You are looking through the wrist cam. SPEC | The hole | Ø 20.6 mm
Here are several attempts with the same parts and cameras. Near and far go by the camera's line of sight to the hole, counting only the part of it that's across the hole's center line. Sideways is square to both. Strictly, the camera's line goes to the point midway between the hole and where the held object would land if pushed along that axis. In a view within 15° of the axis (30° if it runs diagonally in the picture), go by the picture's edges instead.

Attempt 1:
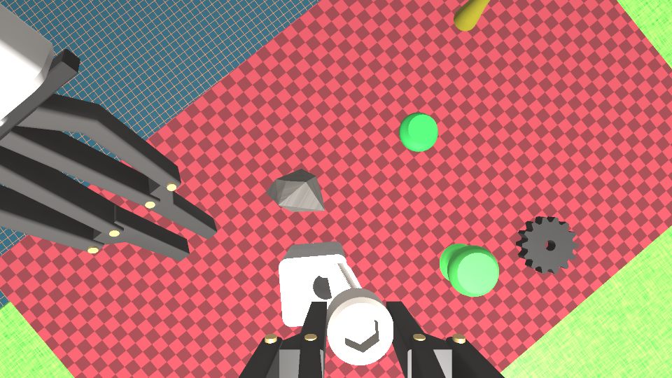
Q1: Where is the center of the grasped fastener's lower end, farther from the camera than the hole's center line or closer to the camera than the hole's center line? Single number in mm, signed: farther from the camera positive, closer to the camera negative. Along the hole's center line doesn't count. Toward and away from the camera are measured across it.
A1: -8.6
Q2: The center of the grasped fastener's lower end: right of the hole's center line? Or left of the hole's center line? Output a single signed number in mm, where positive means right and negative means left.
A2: 11.8
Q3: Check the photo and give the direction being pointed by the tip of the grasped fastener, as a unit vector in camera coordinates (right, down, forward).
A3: [-0.08, 0.02, 1.00]

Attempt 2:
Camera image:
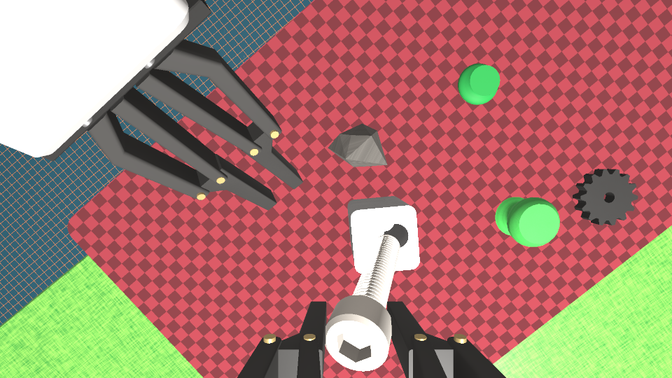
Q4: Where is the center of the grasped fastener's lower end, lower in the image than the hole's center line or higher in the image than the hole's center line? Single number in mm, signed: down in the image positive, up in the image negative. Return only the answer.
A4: 3.5
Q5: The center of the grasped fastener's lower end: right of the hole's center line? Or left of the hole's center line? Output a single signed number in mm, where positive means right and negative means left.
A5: -9.6
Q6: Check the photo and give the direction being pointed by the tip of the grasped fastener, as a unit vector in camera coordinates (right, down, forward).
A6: [0.29, -0.26, 0.92]

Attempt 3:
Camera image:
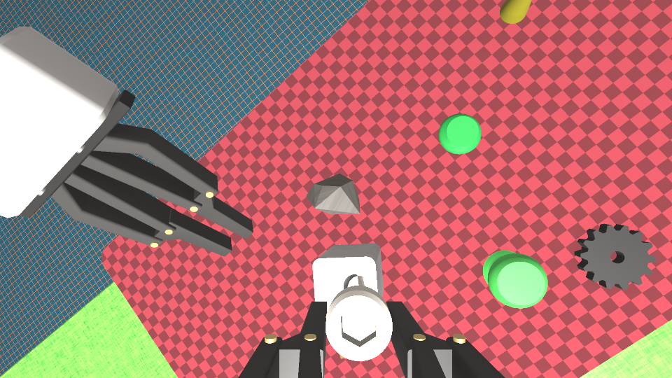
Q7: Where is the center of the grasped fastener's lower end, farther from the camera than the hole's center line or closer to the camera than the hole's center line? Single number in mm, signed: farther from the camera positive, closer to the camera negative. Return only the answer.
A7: -4.9
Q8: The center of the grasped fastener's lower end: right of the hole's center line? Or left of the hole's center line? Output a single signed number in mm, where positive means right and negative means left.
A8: 3.7
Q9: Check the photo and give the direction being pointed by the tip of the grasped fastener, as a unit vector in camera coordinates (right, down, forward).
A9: [0.08, 0.14, 0.99]

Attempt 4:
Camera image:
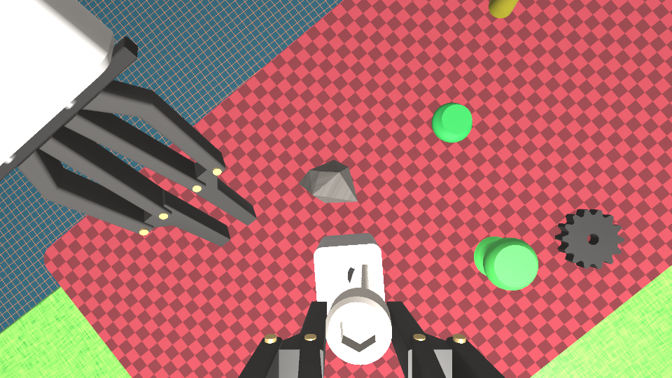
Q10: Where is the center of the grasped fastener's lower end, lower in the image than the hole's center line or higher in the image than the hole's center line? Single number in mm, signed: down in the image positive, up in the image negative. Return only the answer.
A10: 0.0
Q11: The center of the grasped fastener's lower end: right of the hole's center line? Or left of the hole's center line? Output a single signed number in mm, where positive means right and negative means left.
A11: 3.7
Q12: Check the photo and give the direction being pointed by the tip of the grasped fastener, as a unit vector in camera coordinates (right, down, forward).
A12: [0.12, 0.03, 0.99]

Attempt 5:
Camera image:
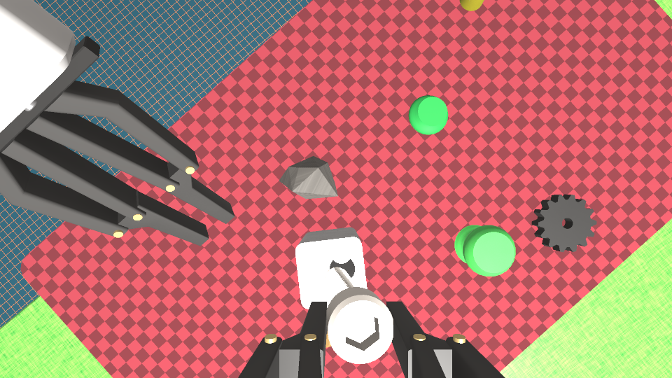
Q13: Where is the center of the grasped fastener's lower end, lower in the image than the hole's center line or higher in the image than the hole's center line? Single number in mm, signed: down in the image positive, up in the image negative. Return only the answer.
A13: 7.1
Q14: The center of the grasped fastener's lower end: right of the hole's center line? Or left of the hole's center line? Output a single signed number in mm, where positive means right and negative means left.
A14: -4.7
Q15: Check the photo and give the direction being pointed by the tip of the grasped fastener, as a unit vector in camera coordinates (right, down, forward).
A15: [-0.11, 0.06, 0.99]
